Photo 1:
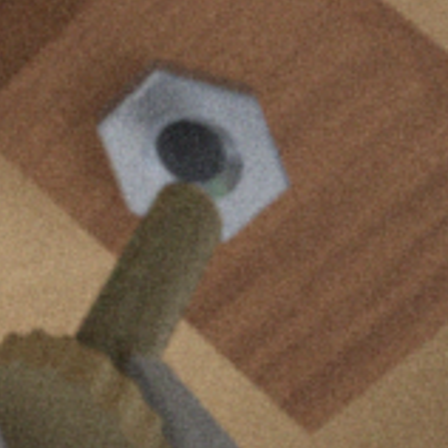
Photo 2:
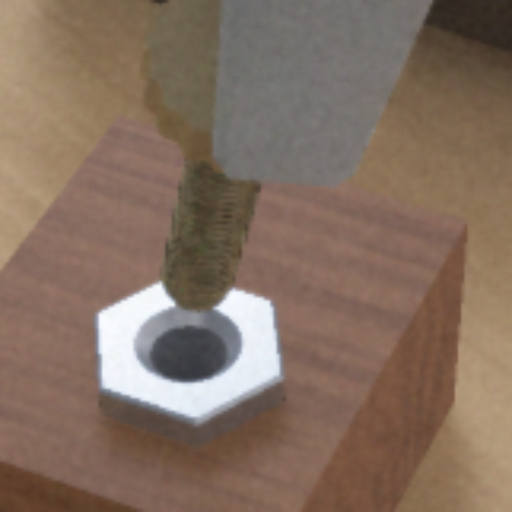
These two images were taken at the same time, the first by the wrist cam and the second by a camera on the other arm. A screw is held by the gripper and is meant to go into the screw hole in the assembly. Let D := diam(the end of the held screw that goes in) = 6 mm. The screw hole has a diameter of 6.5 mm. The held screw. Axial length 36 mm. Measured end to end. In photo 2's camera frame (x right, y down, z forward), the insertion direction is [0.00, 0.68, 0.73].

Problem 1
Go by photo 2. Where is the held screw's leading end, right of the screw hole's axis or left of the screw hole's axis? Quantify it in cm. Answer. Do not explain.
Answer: Right, 0.09 cm
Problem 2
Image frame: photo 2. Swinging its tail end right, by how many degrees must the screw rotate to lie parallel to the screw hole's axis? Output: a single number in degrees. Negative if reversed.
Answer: -7
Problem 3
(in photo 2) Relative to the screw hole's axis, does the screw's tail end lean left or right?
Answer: Right
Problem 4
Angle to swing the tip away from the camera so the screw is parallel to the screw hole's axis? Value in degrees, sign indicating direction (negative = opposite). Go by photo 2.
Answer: -20
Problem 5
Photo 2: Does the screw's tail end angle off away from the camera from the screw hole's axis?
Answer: No
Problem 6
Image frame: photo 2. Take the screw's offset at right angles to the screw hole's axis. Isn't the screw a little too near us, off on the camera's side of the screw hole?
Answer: Yes
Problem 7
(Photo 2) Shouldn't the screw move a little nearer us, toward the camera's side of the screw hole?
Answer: No
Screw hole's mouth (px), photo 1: (192, 158)
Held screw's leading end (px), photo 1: (190, 210)
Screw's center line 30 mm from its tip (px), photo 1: (82, 412)
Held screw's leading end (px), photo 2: (196, 280)
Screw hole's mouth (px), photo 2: (188, 343)
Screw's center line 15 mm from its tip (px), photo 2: (217, 195)
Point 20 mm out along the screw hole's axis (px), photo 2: (180, 164)
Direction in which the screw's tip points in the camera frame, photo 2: [-0.15, 0.39, 0.91]
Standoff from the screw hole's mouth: 0.84 cm
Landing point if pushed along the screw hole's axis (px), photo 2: (199, 351)
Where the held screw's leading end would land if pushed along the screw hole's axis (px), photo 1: (179, 162)
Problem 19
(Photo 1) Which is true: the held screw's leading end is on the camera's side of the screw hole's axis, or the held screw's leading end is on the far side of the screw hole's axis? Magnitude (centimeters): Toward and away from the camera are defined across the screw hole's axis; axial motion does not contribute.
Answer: Far side, 0.04 cm
